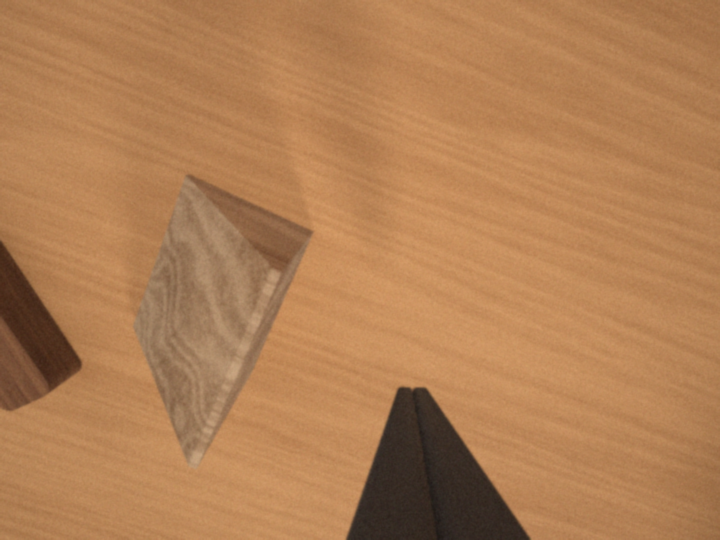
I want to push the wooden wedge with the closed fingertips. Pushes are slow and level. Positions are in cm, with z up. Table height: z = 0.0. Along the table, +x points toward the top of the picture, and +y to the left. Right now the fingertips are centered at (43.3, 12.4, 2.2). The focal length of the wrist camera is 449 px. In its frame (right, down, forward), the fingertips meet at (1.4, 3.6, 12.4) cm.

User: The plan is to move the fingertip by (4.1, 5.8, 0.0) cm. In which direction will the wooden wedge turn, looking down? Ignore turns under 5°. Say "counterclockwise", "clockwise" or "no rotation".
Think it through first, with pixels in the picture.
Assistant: The push goes from (411, 400) to (191, 254).
In the picture, it goes mostly left.
The center of mass is at (222, 303). Projected to the push's height, it's at (215, 310).
The push's line passes above the center of mass.
Pushing left, above the center of mass, turns it counterclockwise.
Answer: counterclockwise
